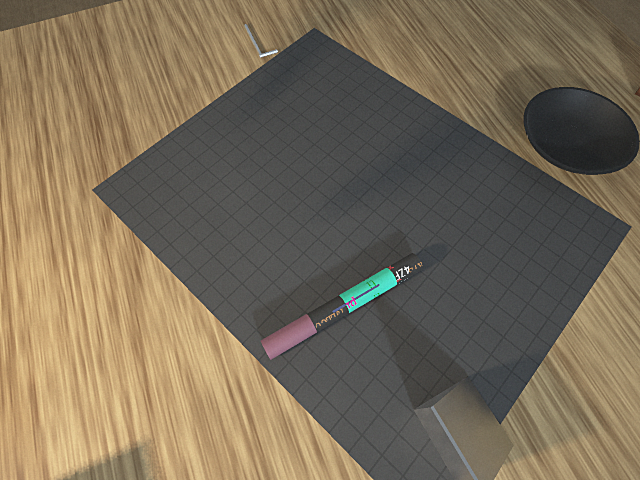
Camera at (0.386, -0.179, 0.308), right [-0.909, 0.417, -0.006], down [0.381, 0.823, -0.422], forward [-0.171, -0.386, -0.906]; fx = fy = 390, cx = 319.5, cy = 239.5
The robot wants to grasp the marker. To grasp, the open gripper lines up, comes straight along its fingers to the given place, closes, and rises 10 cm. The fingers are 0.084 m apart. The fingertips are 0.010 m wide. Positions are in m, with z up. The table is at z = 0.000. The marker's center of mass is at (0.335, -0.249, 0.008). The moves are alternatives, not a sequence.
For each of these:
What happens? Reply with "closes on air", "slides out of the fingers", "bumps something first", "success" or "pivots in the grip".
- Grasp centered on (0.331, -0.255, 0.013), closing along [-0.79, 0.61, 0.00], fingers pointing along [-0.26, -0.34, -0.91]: slides out of the fingers
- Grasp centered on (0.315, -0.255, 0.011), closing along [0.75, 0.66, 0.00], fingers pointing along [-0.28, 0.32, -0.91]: slides out of the fingers
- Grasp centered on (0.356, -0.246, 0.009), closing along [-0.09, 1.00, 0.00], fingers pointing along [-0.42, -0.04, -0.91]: success
